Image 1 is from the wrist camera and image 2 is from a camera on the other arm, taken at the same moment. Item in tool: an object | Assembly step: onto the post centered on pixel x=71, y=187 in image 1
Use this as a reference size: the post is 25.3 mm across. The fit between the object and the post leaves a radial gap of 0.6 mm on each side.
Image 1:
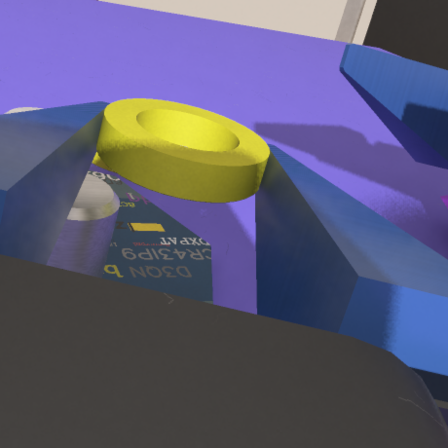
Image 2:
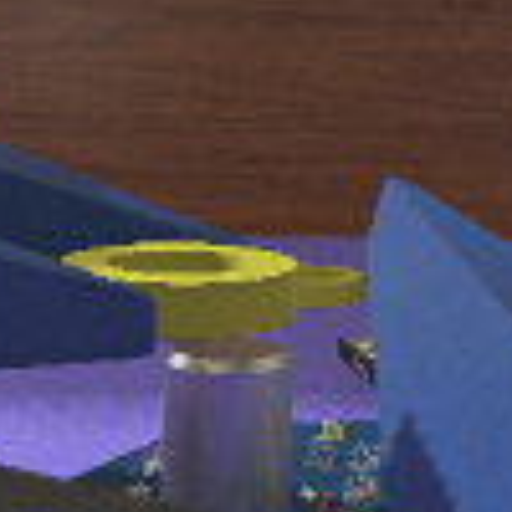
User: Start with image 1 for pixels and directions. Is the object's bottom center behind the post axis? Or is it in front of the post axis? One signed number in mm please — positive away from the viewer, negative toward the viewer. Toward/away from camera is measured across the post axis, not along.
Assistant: 3.5
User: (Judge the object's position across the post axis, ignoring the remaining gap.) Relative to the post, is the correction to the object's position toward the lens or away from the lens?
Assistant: Toward the lens
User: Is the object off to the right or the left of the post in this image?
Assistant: The right
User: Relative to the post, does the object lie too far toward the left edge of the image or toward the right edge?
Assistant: It lies too far toward the right edge.
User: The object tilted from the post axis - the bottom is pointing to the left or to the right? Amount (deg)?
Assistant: 0.1° left
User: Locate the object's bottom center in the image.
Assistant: (179, 163)
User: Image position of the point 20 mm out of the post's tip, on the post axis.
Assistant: (87, 112)
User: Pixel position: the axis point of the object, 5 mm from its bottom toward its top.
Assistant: (184, 145)
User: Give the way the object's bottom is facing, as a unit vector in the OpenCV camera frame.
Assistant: [-0.26, 0.93, 0.25]
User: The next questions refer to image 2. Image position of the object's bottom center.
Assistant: (177, 313)
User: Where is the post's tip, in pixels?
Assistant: (228, 347)
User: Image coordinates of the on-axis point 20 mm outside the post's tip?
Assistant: (230, 246)
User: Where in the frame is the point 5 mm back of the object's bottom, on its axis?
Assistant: (178, 285)
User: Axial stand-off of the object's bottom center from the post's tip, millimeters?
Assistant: 11.3 mm
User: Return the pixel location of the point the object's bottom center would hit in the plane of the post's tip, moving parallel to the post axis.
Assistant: (176, 376)
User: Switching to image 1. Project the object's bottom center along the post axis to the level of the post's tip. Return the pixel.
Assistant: (168, 202)
